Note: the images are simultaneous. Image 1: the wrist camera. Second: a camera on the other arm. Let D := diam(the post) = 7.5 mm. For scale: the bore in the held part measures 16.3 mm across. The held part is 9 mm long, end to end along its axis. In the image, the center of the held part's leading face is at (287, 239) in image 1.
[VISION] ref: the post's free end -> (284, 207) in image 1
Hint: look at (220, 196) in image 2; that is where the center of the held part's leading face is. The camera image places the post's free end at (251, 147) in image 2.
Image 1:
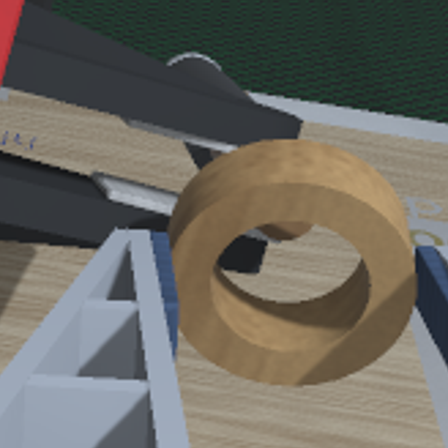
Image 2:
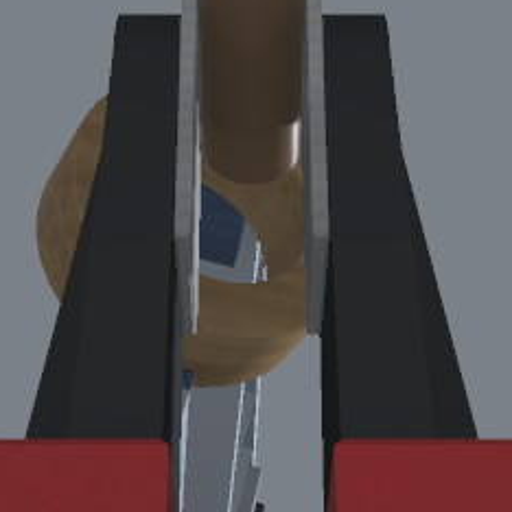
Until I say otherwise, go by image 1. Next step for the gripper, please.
Tilt the held part's rear end 4° to the right and 24° toward the top of the picture, pivoting on its leading end. Then guide it straight on.
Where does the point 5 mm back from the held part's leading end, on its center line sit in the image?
(288, 266)
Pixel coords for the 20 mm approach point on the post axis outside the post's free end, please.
(308, 238)
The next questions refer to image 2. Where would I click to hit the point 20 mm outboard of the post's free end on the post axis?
(251, 296)
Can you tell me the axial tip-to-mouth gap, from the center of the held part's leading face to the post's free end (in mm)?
6 mm
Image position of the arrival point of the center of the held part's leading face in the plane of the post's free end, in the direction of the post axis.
(219, 145)
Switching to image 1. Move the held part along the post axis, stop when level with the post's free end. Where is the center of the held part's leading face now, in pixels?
(280, 229)
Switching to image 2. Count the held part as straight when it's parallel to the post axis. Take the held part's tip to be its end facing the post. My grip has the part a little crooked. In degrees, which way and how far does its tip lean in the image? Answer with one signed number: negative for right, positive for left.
-25°
